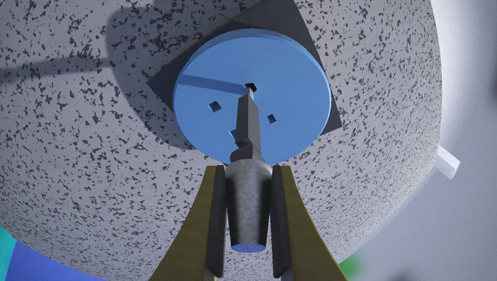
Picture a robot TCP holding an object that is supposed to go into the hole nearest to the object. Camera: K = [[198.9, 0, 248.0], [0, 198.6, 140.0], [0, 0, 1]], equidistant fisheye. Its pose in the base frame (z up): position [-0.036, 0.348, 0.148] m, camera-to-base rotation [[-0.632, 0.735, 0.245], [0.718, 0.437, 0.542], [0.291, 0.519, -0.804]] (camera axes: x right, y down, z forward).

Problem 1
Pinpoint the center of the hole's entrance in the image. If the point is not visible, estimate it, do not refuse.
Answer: (251, 87)
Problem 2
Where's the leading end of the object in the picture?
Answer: (248, 91)
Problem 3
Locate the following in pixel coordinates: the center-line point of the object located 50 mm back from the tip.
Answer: (248, 167)
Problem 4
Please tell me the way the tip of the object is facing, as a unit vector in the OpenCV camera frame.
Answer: [0.00, -0.68, 0.73]
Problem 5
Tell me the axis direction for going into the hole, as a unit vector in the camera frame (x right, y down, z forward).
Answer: [0.00, -0.68, 0.73]
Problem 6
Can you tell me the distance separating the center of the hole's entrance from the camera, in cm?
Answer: 10.4 cm
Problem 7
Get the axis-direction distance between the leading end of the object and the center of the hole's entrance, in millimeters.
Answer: 0.8 mm
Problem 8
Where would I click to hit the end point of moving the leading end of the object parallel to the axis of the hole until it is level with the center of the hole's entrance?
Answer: (248, 90)
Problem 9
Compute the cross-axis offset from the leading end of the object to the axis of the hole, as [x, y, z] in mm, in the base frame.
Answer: [-2.2, -0.1, 0.7]
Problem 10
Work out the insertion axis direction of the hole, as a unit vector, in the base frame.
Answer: [-0.32, 0.10, -0.94]
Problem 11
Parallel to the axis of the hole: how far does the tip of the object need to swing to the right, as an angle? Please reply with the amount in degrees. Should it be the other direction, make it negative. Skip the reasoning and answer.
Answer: 0
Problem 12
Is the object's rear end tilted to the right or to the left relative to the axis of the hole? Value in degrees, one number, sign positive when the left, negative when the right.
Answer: 0
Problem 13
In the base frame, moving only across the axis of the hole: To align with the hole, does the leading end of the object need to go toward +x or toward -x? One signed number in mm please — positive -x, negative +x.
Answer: 2.2
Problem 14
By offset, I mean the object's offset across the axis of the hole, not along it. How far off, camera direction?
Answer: 1.7 mm too far from the camera.
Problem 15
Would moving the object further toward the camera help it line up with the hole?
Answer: Yes
